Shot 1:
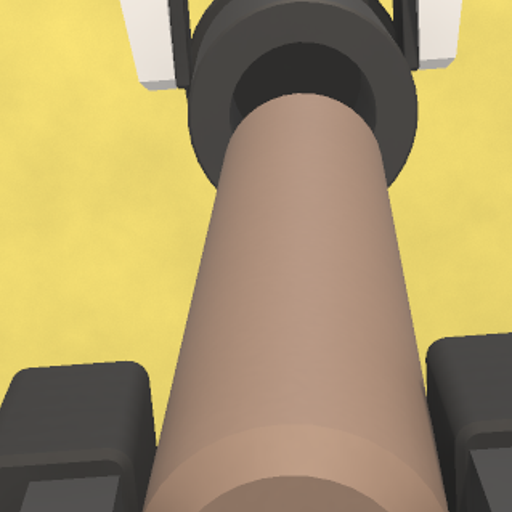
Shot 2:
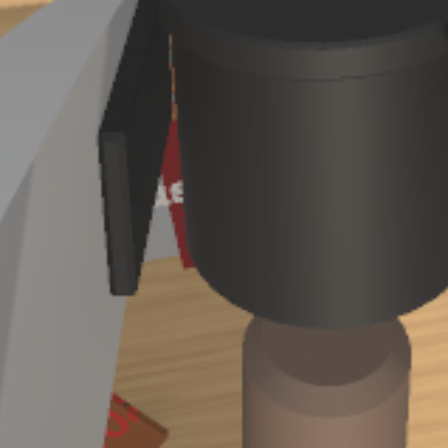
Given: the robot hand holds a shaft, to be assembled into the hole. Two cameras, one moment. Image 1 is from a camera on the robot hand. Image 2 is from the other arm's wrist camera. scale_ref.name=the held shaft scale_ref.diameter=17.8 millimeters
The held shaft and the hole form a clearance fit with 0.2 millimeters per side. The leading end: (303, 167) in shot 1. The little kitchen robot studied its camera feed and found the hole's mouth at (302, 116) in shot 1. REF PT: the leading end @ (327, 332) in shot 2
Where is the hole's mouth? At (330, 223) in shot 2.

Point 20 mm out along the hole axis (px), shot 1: (309, 151)
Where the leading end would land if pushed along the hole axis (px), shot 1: (298, 138)
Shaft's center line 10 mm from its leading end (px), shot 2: (325, 405)
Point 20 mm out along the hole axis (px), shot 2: (335, 382)
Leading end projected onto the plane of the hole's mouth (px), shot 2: (322, 206)

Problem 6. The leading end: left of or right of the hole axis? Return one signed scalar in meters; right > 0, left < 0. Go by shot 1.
-0.001

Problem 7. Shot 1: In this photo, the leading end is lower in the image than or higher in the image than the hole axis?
Lower

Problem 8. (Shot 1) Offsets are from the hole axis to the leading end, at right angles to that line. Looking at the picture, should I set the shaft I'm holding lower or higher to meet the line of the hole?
higher

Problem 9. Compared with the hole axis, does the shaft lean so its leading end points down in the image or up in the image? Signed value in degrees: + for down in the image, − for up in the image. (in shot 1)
-2
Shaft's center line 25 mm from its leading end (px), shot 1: (301, 234)

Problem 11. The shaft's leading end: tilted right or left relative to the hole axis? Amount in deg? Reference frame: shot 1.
2° right

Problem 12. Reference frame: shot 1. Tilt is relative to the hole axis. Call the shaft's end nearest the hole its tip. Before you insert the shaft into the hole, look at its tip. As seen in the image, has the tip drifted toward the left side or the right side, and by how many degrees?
The right side, 2 degrees

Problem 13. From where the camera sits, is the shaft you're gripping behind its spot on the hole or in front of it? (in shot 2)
Behind

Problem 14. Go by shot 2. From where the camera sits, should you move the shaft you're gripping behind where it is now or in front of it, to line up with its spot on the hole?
In front

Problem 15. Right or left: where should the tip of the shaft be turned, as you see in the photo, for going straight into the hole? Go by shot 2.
left

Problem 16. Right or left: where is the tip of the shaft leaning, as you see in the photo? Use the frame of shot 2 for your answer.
right
